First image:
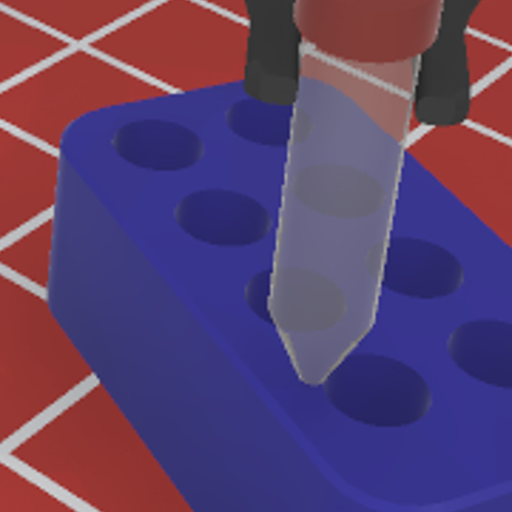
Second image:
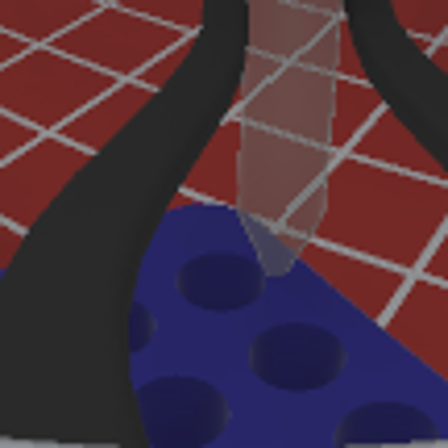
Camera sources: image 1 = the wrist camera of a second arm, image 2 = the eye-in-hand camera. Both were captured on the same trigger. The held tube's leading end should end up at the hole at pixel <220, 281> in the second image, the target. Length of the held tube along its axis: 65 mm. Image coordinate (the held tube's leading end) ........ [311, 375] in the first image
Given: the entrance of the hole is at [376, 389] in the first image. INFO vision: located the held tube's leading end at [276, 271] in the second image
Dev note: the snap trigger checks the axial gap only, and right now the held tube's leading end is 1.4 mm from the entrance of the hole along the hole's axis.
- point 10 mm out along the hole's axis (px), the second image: [220, 235]
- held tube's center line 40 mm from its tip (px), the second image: [291, 51]
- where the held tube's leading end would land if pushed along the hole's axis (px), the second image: [275, 277]
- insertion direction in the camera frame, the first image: [-0.10, 0.86, 0.50]
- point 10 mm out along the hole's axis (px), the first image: [389, 330]

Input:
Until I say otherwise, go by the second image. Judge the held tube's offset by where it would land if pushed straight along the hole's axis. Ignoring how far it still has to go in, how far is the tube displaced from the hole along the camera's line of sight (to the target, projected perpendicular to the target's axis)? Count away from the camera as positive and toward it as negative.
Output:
+1.0 mm

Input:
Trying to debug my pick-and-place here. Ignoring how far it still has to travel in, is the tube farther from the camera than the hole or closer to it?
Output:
Farther
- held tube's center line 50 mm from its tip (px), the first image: [357, 73]
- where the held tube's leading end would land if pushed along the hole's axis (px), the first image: [310, 384]

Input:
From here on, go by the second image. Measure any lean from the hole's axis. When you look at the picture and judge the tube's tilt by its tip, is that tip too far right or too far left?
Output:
The tip is too far left.

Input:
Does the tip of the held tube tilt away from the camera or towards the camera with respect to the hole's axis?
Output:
towards

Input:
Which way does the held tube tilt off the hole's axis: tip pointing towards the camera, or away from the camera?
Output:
towards

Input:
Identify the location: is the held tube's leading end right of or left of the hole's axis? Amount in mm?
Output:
right, 8.9 mm

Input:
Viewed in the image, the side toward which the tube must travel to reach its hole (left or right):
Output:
Left

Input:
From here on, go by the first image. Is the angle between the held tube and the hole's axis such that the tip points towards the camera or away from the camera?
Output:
away

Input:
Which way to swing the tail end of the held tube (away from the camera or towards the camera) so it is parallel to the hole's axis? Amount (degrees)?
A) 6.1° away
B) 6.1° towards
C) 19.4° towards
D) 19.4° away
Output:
A
